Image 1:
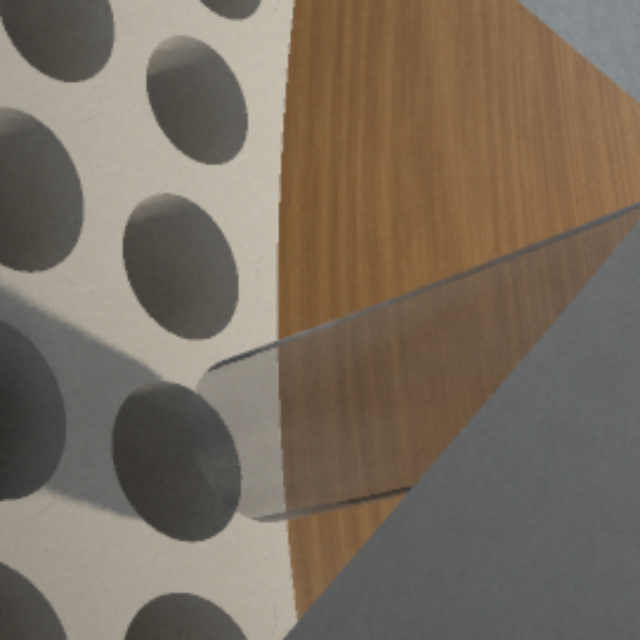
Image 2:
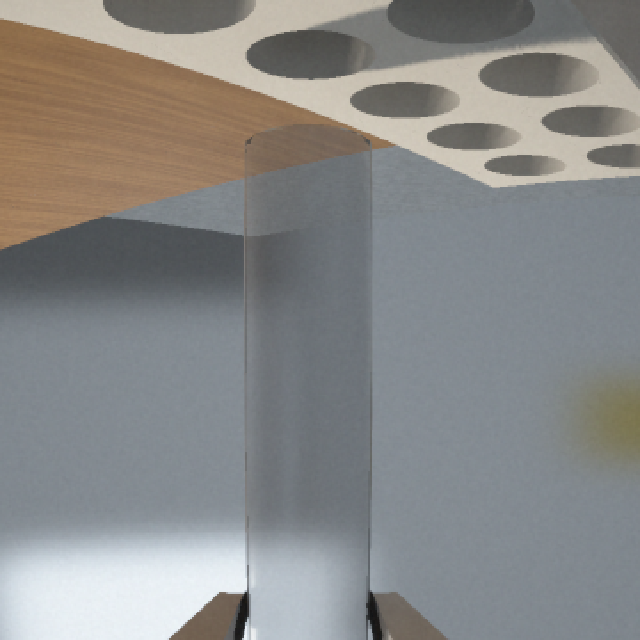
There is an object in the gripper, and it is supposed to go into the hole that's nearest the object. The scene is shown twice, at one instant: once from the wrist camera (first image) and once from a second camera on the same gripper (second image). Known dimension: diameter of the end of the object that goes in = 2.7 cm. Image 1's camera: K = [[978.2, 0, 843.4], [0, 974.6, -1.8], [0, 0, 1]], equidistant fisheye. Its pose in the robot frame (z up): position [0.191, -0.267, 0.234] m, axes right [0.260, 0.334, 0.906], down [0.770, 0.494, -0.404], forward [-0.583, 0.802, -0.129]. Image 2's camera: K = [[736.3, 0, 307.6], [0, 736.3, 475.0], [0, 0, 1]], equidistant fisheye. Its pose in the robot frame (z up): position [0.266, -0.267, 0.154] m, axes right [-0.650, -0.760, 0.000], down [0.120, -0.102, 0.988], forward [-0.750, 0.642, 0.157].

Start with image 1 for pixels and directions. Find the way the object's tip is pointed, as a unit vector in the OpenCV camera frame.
[-0.91, 0.40, 0.13]
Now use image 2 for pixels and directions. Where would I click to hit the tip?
(308, 141)
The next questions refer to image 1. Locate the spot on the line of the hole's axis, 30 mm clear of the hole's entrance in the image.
(286, 432)
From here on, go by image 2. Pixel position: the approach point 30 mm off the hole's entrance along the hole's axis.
(310, 185)
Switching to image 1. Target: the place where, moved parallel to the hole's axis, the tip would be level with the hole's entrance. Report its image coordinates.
(185, 458)
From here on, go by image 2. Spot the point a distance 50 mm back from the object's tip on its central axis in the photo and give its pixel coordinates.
(308, 372)
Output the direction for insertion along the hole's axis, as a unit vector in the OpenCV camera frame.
[0.00, -0.99, -0.16]
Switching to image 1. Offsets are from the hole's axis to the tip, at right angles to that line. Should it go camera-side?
Yes.
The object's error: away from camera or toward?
Away from the camera.
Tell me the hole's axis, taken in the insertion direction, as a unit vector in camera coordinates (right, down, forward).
[-0.91, 0.40, 0.13]
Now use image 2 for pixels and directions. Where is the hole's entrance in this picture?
(310, 56)
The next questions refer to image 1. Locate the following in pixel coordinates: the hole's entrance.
(179, 461)
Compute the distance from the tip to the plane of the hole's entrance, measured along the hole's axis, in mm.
20 mm
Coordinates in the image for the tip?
(252, 440)
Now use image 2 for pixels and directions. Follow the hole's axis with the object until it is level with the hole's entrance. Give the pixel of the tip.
(308, 59)
